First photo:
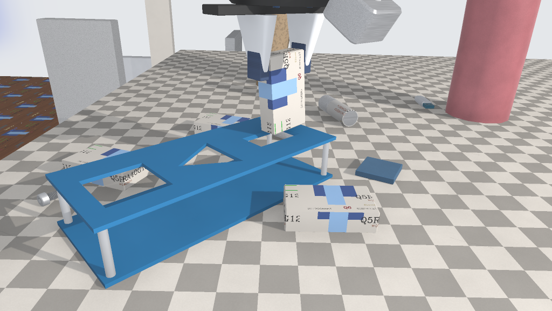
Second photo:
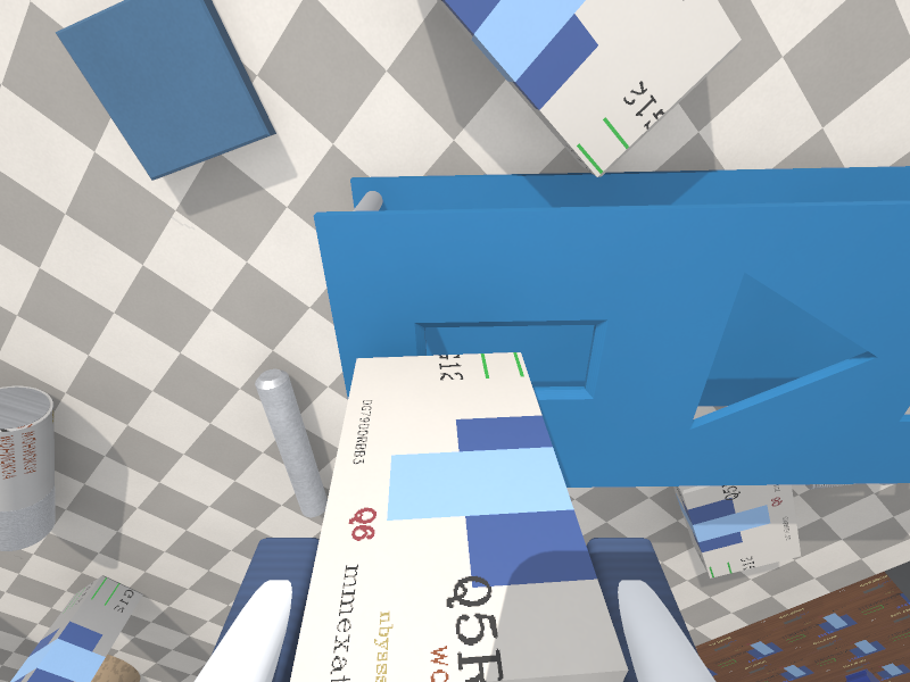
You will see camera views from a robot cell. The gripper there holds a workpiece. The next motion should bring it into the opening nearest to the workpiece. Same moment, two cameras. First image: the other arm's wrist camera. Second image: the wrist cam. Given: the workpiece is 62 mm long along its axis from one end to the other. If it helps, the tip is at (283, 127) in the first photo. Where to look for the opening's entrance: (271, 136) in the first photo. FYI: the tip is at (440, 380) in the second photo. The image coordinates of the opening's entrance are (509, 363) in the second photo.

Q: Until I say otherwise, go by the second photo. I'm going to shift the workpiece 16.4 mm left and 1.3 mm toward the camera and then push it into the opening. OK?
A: Not yet. That move goes the wrong way. Tilt the workpiece's rear end 4° left and 2° toward the camera, pivoting on its tip. Move the workpiece 16.4 mm right and 1.3 mm toward the camera. Then slide it straight in.
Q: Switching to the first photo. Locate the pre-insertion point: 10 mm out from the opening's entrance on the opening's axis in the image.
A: (271, 124)
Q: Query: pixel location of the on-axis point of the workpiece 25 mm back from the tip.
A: (282, 98)
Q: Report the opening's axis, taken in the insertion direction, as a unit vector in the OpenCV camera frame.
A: [-0.03, 0.91, 0.40]
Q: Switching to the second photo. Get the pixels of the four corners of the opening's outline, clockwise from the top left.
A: (424, 330), (598, 327), (586, 392), (428, 395)
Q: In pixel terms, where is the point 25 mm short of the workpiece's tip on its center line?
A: (445, 464)
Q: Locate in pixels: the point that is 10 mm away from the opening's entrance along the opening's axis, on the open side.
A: (513, 389)
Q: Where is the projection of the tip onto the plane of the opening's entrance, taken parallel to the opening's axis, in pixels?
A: (440, 372)
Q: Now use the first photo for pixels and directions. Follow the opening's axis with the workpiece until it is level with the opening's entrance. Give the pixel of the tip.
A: (283, 130)
